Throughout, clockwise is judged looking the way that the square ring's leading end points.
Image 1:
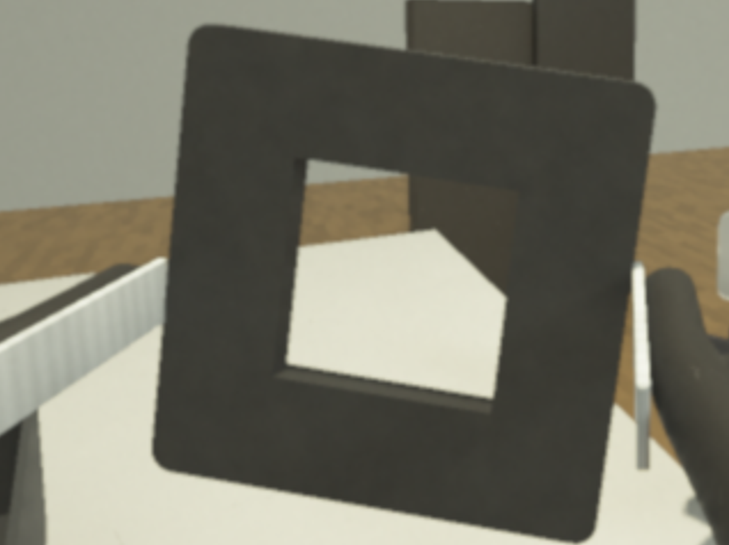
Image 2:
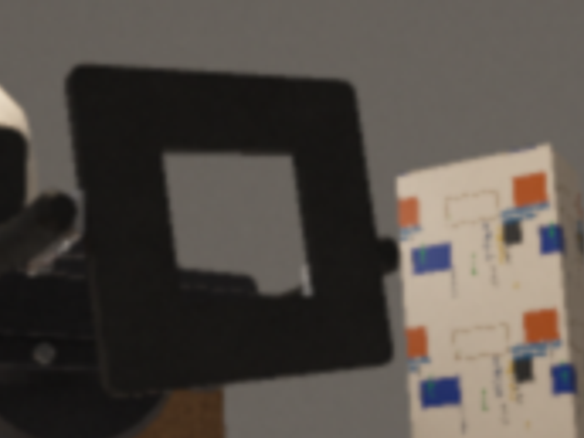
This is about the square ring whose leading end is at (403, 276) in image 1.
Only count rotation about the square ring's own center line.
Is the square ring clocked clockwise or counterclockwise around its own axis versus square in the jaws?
Clockwise
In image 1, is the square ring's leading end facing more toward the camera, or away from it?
Away
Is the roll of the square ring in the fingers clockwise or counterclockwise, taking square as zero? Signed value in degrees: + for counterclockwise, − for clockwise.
-8
